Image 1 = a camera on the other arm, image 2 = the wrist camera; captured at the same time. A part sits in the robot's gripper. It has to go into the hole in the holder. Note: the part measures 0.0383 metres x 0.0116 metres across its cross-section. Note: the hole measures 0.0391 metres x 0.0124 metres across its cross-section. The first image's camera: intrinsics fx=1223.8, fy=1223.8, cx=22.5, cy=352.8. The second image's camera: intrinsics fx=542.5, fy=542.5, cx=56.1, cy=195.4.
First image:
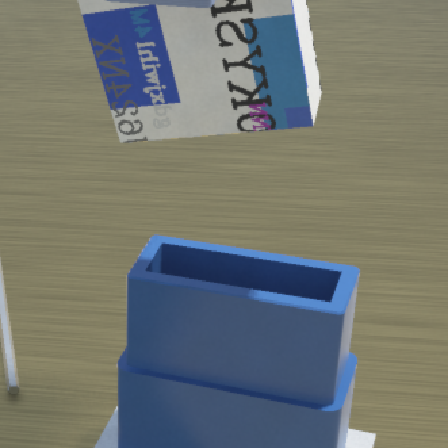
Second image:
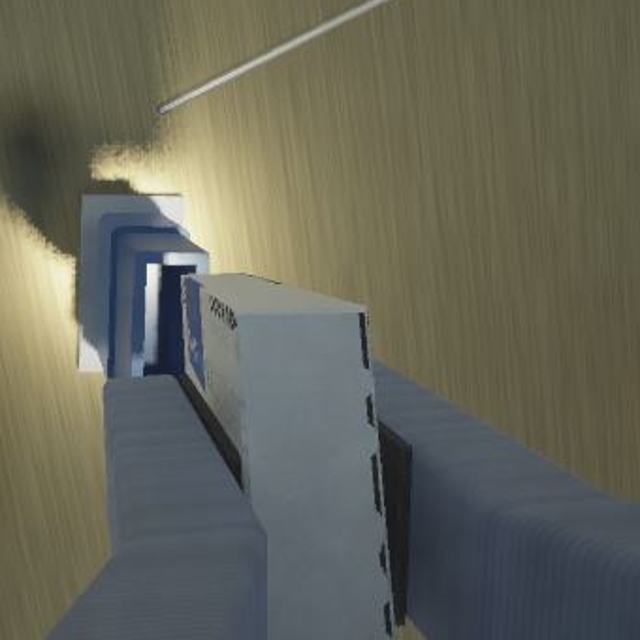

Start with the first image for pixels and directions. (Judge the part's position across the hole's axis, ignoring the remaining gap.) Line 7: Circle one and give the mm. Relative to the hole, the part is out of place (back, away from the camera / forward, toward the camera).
Back, away from the camera, 2 mm

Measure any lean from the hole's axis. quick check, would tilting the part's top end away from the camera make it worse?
no

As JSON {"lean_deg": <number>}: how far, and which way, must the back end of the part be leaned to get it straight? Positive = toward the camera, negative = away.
{"lean_deg": -8}

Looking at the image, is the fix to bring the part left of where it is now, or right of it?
The fix is to bring it right.

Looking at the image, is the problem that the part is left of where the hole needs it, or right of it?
It's left of it.

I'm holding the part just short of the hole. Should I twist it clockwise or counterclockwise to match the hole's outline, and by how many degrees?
Clockwise, 3 degrees.

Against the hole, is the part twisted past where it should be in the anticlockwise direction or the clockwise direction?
anticlockwise

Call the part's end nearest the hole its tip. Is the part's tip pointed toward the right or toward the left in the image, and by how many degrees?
Toward the right, 14°
